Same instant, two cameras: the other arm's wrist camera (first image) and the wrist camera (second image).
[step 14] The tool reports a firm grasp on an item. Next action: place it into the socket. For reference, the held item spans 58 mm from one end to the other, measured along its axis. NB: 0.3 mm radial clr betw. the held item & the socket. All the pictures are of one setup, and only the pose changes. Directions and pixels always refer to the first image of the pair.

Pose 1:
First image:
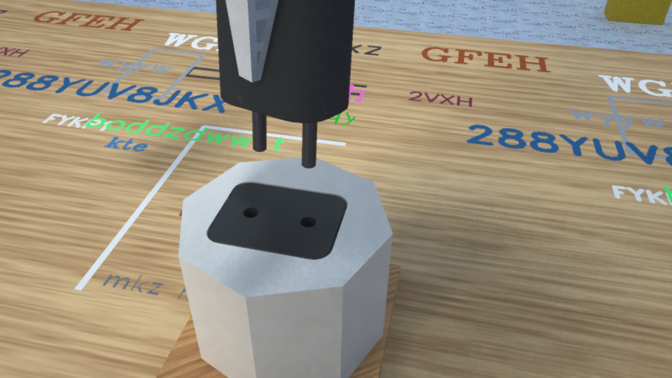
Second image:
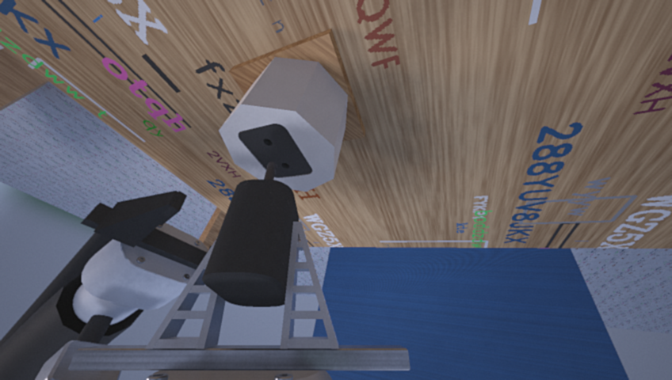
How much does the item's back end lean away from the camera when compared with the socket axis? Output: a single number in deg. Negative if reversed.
+10
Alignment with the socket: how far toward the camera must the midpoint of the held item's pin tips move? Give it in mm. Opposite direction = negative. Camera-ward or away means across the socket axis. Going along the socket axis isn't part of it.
+6.2
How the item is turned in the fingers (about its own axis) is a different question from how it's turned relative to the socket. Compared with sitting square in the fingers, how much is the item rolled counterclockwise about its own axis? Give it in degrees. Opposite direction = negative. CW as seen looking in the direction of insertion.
0
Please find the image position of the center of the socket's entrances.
(279, 217)

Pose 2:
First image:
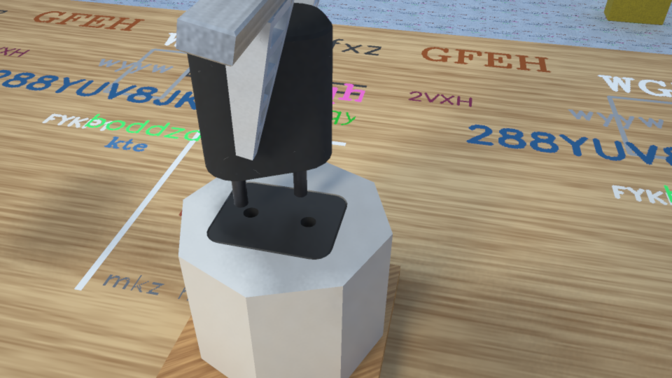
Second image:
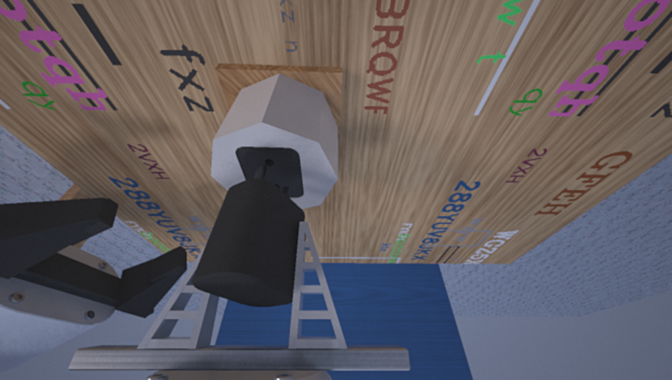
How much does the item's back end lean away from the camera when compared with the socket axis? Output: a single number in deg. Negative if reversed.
0
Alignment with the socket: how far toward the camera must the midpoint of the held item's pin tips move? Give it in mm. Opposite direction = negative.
+3.6
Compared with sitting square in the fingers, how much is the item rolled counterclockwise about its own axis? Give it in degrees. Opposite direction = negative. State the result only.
+28
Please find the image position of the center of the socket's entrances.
(279, 217)

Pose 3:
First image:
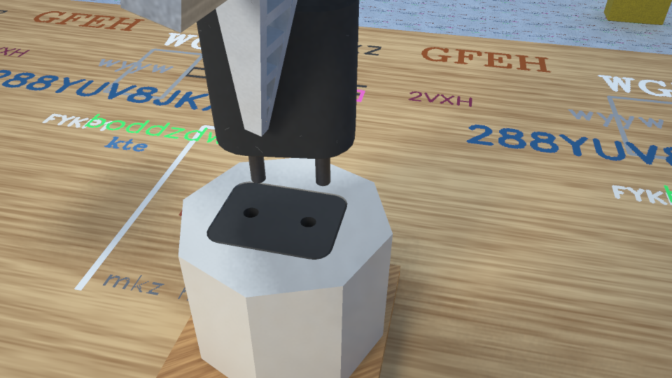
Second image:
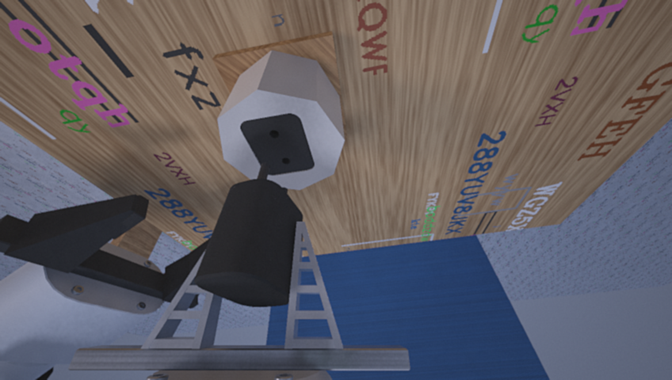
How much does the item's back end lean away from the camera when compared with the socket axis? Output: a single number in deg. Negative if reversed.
-3
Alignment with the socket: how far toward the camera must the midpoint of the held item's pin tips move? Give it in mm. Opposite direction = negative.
-4.2
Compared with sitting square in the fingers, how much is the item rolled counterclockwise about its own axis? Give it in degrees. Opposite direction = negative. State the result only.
+18
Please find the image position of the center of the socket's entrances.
(279, 217)
